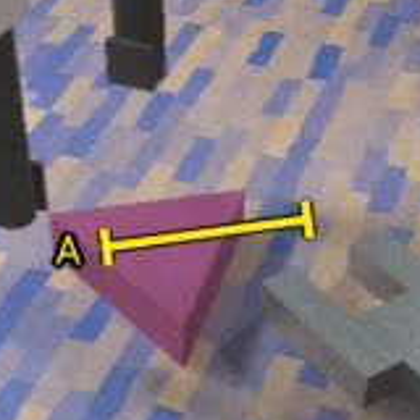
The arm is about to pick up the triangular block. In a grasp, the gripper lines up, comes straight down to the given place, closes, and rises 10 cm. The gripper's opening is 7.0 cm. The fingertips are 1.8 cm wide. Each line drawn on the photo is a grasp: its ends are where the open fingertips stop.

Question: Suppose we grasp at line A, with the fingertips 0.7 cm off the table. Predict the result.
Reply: A finger hits the triangular block on the way in.
